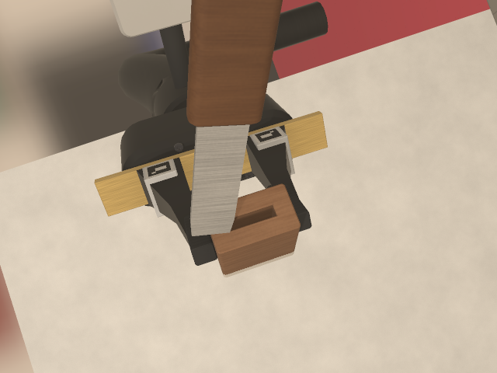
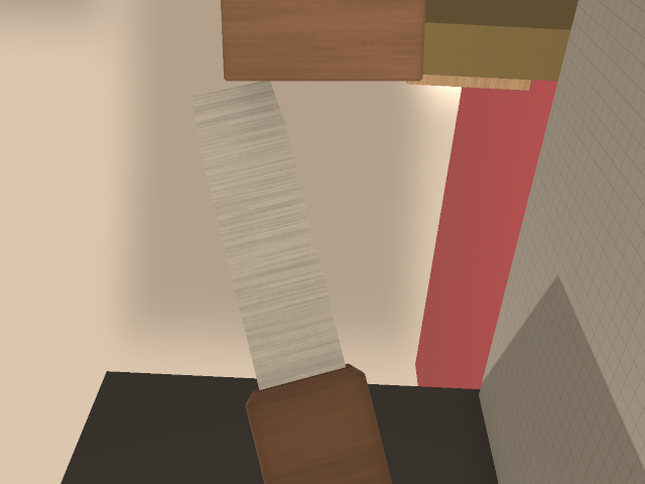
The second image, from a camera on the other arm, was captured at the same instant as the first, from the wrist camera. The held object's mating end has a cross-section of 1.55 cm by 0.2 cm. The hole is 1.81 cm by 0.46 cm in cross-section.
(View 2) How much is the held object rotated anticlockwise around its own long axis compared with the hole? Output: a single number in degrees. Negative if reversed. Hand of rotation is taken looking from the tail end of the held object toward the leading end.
-7
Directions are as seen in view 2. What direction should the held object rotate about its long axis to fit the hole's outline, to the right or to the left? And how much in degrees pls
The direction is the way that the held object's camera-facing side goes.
Left, 7°
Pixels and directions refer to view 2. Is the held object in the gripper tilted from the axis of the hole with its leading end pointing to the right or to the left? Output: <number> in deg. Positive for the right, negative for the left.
-13
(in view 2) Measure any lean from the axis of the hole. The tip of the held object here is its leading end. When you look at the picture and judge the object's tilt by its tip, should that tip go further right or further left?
The tip should go further right.
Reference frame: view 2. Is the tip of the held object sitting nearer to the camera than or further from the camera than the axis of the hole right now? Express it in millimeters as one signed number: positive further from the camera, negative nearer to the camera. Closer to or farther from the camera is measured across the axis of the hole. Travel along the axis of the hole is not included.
2.6
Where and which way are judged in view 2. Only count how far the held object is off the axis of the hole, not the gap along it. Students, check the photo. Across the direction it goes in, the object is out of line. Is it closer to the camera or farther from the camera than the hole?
Farther
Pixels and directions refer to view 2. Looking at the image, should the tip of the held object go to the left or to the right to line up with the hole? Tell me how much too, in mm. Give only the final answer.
Right, 16.2 mm
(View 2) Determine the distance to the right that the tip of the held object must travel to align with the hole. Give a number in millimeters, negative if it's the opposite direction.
16.2
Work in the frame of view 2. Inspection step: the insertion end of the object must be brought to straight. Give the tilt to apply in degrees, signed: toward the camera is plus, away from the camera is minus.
18°
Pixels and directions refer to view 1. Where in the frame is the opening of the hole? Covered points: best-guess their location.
(251, 217)
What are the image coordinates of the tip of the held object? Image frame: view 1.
(210, 233)
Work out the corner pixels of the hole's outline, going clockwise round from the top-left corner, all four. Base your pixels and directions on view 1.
(226, 219), (272, 204), (276, 215), (230, 230)
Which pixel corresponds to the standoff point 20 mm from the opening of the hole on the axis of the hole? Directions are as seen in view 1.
(251, 197)
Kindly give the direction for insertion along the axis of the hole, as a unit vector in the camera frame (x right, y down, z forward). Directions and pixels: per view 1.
[0.01, 0.40, 0.92]
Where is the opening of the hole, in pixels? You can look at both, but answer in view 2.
(323, 79)
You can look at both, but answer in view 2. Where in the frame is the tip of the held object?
(231, 88)
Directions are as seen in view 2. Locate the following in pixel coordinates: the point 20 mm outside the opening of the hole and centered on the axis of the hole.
(323, 191)
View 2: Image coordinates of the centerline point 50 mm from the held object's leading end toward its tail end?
(299, 364)
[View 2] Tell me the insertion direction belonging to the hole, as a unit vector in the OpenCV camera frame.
[0.00, -0.96, -0.28]
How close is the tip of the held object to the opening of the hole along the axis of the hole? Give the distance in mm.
1.7 mm
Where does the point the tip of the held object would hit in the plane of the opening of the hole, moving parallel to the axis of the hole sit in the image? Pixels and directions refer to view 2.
(230, 78)
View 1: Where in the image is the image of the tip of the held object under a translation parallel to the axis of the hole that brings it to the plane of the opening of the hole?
(211, 234)
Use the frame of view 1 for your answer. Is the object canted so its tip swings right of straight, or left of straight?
Left
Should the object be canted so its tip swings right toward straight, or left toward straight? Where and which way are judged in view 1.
Right
